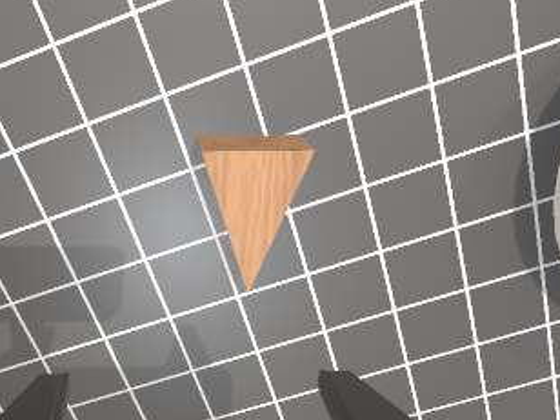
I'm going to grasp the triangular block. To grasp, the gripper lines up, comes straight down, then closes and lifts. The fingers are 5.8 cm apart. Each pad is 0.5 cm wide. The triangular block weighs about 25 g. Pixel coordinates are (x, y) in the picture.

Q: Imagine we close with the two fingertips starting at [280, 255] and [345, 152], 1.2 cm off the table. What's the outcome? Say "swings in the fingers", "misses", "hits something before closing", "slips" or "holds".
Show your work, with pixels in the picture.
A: Way in: clear.
Between the pads: nothing. They close 0.9 cm to the side of it.
Answer: misses
